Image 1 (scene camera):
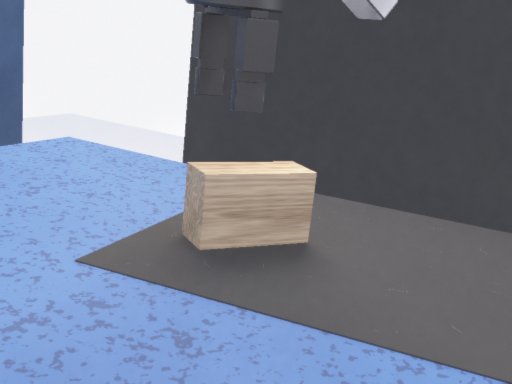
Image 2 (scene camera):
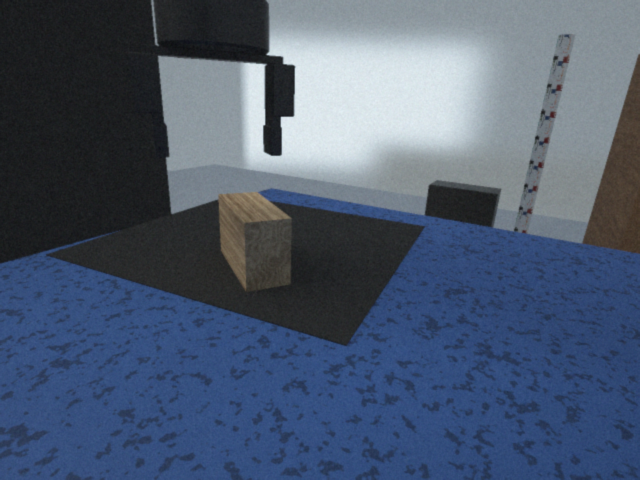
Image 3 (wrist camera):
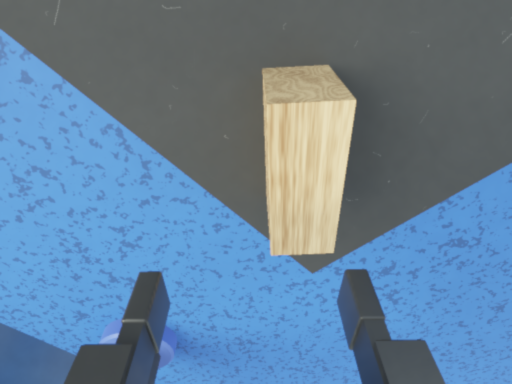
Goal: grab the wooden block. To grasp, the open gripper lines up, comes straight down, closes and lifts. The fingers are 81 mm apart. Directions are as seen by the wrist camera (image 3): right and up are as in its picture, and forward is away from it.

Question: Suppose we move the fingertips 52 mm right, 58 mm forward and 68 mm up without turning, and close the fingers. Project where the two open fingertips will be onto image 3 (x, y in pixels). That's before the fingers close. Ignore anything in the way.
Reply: [272, 156] and [395, 155]

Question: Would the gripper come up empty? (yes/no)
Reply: yes

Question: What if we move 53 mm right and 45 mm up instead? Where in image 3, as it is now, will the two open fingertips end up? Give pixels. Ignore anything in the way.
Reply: [280, 192] and [453, 190]

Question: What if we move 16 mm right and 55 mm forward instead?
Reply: [216, 261] and [341, 259]

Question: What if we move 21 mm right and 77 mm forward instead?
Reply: [227, 254] and [340, 253]

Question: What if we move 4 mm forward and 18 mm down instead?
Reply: [169, 322] and [337, 320]
